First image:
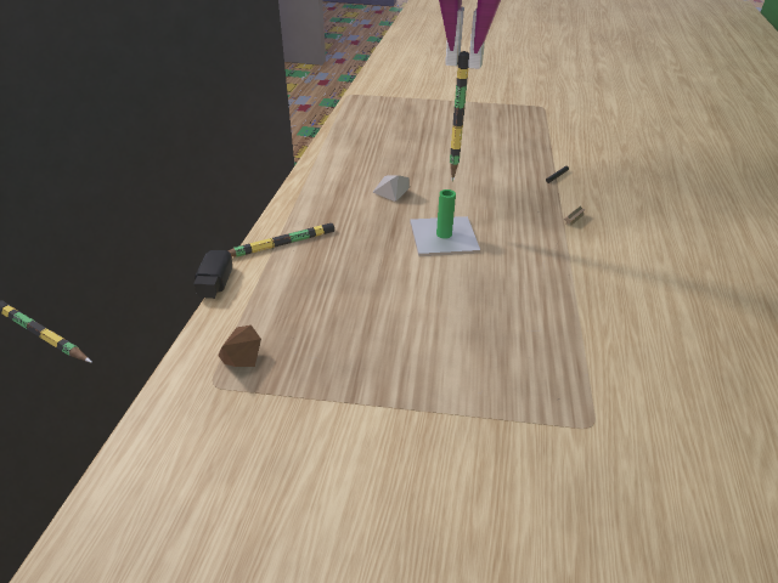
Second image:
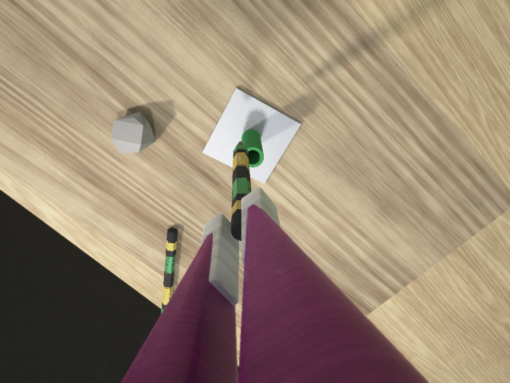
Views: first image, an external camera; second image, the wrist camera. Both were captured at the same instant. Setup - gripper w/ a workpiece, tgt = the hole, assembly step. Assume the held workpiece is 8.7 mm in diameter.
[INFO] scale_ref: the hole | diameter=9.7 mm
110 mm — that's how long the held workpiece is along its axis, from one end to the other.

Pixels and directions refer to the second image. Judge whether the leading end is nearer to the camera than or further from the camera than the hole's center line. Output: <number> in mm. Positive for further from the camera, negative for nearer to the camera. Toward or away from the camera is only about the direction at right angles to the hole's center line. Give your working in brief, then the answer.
The second image: leading end at (240, 141), hole at (252, 157)
The first image: leading end at (452, 181), hole at (447, 193)
Let g be the gap along the axis, d the offset away from the second image's camera, and s the offset to the right in the second image
s ≈ -7.5 mm
In the second image it looks -10.8 mm out along the axis: 0.33 g + 0.94 d + 0.04 s = -10.8
In the first image it looks 9.9 mm out along the axis: 0.87 g - 0.35 d - 0.35 s = 9.9
Solving: g = 3.4 mm, d = -12.4 mm
=> -12.4
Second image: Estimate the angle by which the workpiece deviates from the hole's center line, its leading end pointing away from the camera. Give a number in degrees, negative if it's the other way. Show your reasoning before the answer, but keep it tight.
Leading end at (240, 141)
50 mm back along its center line: (241, 170)
If it were straight, that would be at (240, 170)
The difference has a component of 0.3 px further from the camera
At about 1.84 px/mm, that's 0.3 / 1.84 = 0.2 mm
Its rear end leans asin(0.2 / 50) = 0° that way
=> 0
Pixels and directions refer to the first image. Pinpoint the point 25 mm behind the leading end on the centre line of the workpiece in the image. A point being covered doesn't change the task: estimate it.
(455, 155)
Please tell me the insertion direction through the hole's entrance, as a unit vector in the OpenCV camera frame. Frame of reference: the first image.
[-0.01, 0.76, 0.65]
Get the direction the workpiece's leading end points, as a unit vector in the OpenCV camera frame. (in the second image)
[-0.03, -0.42, 0.91]
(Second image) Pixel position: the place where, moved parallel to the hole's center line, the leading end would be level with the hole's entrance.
(240, 139)
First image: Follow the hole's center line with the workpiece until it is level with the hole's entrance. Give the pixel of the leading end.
(452, 185)
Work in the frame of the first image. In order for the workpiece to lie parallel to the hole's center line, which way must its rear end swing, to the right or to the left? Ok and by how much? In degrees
0°
